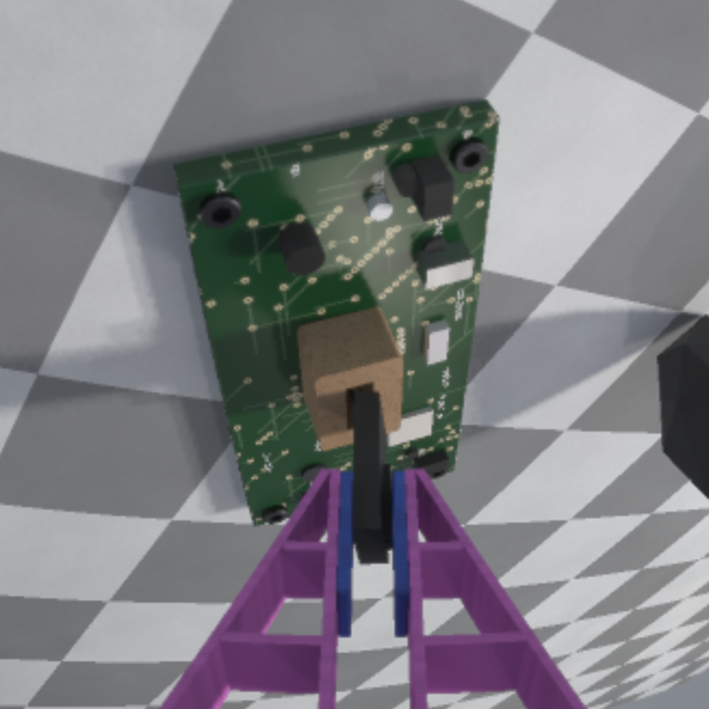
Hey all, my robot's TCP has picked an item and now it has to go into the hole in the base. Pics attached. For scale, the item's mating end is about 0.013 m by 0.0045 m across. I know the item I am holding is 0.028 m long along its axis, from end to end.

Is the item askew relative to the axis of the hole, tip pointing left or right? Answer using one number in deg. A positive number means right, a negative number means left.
18
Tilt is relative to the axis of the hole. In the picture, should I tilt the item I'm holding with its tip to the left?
Yes
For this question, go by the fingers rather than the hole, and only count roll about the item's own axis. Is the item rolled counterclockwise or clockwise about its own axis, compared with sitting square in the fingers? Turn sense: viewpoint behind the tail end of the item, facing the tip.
Counterclockwise
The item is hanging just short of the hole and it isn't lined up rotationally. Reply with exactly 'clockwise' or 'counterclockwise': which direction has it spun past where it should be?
counterclockwise
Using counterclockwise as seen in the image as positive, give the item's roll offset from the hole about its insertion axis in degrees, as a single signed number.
5
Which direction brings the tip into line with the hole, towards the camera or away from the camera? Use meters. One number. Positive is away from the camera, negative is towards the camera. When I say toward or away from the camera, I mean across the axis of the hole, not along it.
-0.0011
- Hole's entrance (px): (360, 406)
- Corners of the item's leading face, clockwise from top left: (354, 391), (379, 390), (385, 428), (361, 429)
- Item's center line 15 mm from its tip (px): (370, 482)
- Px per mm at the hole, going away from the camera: 2.9
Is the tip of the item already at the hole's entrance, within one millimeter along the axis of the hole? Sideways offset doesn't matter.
Yes
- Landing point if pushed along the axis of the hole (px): (368, 406)
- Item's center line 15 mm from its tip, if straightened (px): (397, 478)
